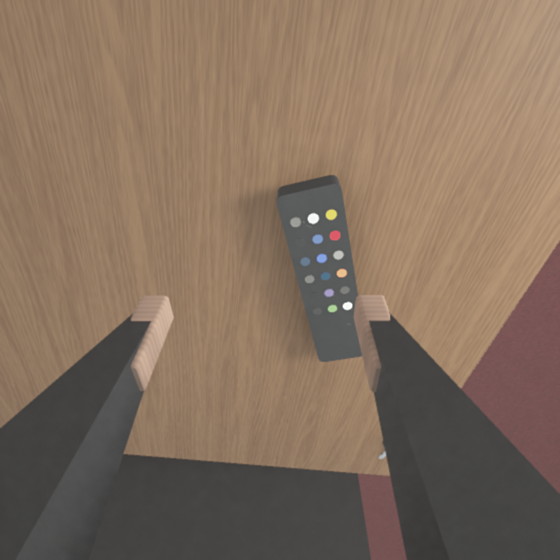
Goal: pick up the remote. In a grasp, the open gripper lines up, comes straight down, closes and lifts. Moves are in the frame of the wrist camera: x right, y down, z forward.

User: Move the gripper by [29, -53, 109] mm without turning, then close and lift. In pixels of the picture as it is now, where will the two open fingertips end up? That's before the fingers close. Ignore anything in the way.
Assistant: [262, 218] and [364, 217]

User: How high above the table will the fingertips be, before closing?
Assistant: 9 mm

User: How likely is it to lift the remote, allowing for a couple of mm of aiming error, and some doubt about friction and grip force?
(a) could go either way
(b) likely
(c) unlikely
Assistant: b
